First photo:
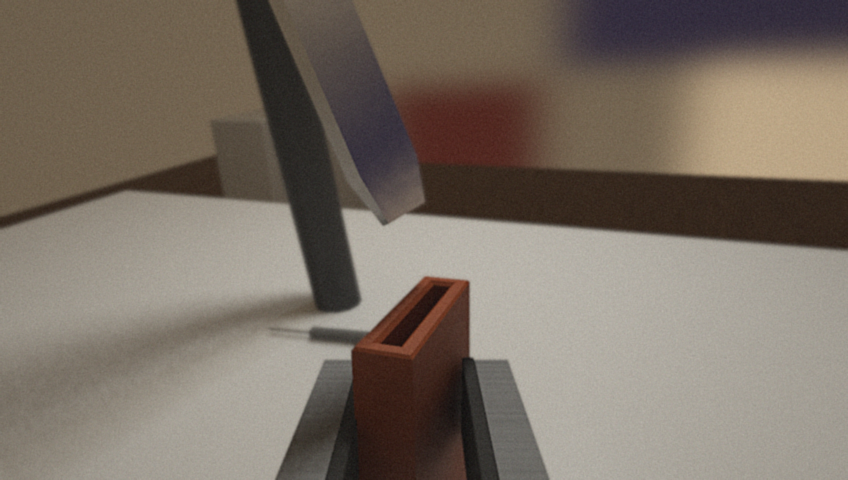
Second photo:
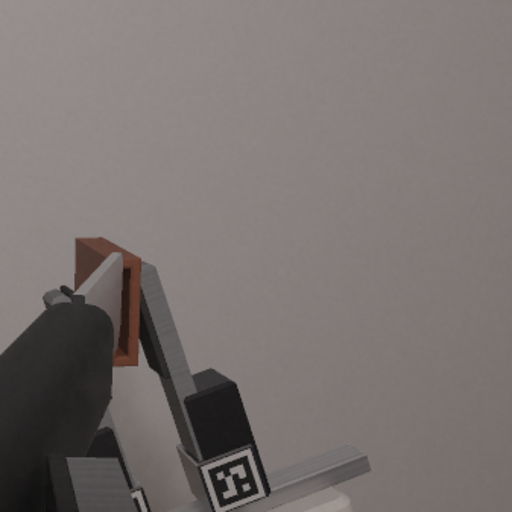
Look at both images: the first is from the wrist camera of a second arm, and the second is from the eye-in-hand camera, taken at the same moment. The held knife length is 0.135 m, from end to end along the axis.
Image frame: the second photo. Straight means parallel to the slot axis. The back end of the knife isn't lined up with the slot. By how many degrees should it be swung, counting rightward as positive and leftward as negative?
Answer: +23°
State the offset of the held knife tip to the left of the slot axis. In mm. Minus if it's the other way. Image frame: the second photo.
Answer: 5
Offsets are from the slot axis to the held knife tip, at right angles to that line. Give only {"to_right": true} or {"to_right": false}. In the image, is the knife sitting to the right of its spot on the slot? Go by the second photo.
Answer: {"to_right": false}
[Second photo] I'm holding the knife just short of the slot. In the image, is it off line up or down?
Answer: up
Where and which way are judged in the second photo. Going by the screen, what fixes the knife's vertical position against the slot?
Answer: Bring it lower
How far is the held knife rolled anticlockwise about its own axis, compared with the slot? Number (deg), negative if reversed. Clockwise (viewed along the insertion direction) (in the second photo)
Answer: -1
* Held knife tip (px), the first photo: [405, 213]
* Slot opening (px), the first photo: [419, 308]
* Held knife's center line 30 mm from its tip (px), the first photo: [330, 34]
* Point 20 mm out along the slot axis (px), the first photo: [416, 177]
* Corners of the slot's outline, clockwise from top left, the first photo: [433, 281], [450, 283], [400, 344], [378, 341]
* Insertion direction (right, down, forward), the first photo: [0.02, 0.96, 0.27]
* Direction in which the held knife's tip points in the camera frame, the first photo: [0.39, 0.91, 0.13]
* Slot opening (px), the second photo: [124, 313]
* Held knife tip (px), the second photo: [119, 293]
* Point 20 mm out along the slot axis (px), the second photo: [147, 332]
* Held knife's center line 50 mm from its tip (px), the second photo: [84, 346]
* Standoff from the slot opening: 13 mm
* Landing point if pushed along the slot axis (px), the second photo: [106, 283]
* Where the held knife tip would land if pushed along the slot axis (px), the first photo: [407, 286]
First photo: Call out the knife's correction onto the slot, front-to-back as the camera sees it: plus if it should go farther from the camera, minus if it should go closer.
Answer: -9 mm
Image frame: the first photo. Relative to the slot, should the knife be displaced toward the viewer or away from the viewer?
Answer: Toward the viewer
